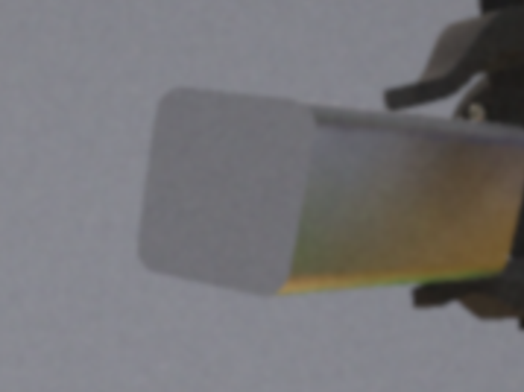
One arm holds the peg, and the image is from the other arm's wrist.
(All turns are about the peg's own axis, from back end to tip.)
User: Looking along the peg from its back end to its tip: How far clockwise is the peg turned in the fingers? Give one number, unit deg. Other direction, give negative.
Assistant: -17

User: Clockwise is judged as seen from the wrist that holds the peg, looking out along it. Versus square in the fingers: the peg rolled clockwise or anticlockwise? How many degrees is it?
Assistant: 17° anticlockwise

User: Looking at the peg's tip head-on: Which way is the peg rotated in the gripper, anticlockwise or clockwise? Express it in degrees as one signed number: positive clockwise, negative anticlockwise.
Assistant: +17

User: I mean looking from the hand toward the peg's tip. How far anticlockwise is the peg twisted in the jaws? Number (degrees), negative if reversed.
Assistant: +17
